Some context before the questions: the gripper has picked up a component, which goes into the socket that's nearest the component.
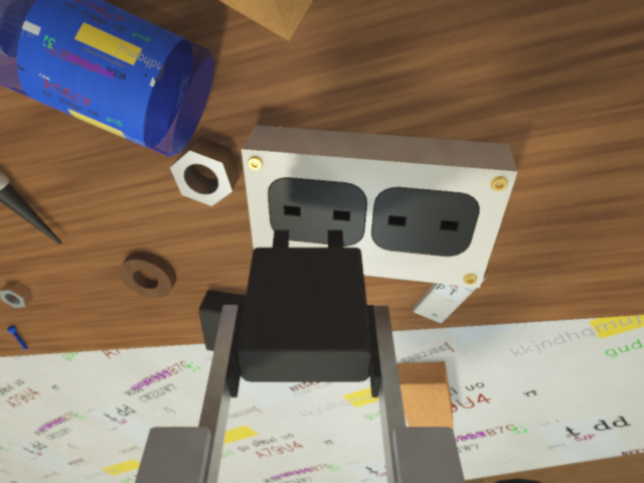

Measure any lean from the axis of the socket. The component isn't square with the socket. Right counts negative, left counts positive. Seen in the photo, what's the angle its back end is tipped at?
-9°
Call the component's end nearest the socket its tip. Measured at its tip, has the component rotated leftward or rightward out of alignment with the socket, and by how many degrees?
Leftward, 9°
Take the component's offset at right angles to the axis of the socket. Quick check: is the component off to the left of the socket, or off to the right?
It's off to the left.
